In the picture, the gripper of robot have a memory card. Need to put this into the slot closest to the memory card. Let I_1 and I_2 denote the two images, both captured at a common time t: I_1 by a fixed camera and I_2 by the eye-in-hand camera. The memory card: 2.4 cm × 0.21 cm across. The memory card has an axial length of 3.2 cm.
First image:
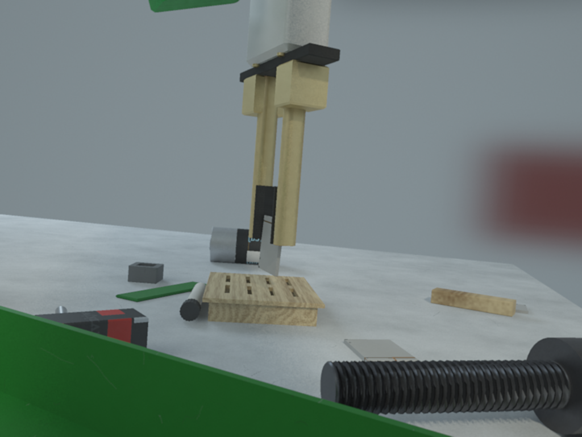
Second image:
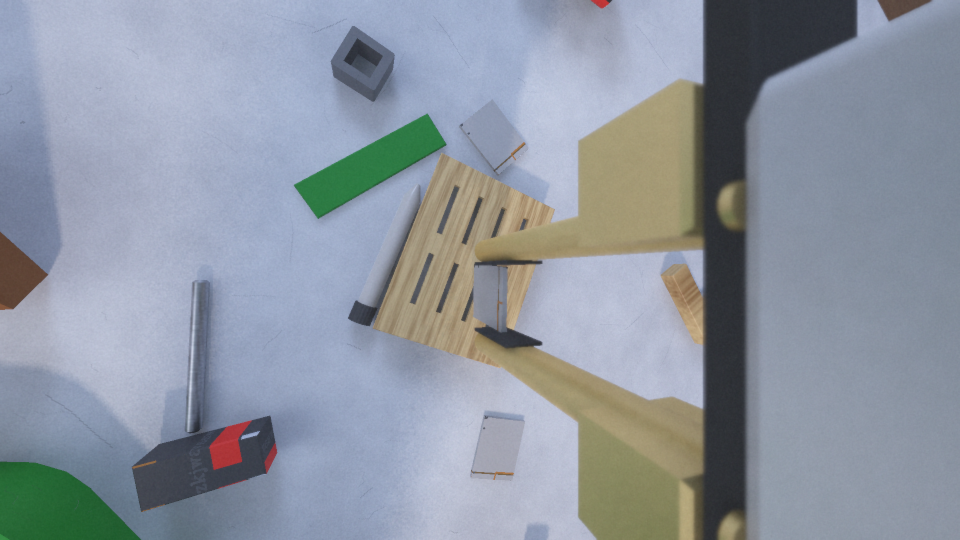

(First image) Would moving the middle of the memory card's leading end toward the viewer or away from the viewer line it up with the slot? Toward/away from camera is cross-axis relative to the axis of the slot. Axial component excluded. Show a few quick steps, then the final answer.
The first image: leading end at (267, 271), slot at (271, 291)
The second image: leading end at (475, 290), slot at (472, 297)
Let g be the gap along the axis, d the offset away from the first image's camera, and s the offset to the right in the first image
s ≈ -3.2 mm
In the first image it looks 11.0 mm out along the axis: 0.98 g + 0.19 d = 11.0
In the second image it looks -3.3 mm across the axis (down is positive): -0.98 d + 0.17 s = -3.3
Solving: g = 10.7 mm, d = 2.8 mm
=> Toward
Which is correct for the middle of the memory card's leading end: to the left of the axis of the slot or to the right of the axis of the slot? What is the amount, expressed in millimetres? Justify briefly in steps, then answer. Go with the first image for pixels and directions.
Leading end at (267, 271), slot at (271, 291)
Gap along the axis ≈ 10.7 mm
Pushed straight in, it lands at (266, 290)
Its miss has a component of 5.4 px to the left
Scale that way ≈ 1.71 px/mm
Offset = 5.4 / 1.71 = 3.2 mm
=> 3.2 mm left
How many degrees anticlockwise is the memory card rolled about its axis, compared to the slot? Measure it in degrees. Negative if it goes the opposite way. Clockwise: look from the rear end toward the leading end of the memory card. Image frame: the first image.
21
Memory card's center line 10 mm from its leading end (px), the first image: (269, 255)
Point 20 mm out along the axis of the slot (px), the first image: (274, 257)
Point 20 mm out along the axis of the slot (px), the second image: (486, 300)
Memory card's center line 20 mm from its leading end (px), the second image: (492, 295)
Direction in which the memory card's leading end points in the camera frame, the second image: [-0.34, -0.05, 0.94]
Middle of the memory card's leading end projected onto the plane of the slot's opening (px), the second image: (468, 289)
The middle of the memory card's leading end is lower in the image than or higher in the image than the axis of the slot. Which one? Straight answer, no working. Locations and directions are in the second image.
Higher
